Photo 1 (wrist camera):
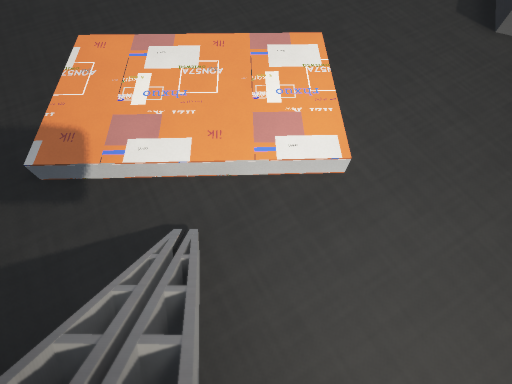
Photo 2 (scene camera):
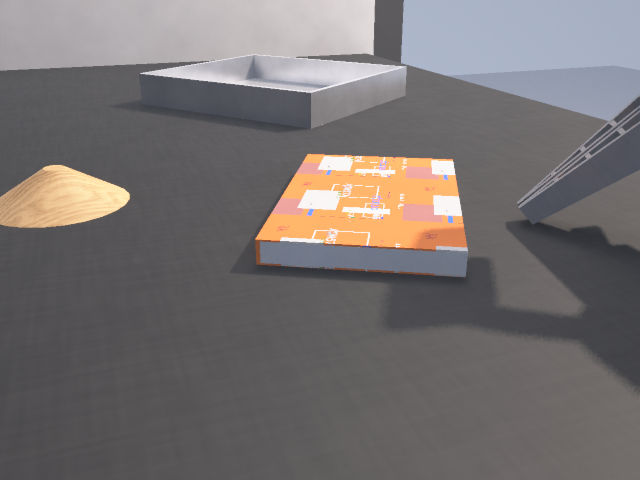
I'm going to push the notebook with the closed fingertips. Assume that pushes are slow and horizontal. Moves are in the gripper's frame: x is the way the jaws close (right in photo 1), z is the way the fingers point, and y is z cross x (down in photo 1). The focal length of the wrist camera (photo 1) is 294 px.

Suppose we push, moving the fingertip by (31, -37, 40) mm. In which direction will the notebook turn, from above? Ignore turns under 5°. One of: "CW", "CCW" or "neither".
CCW
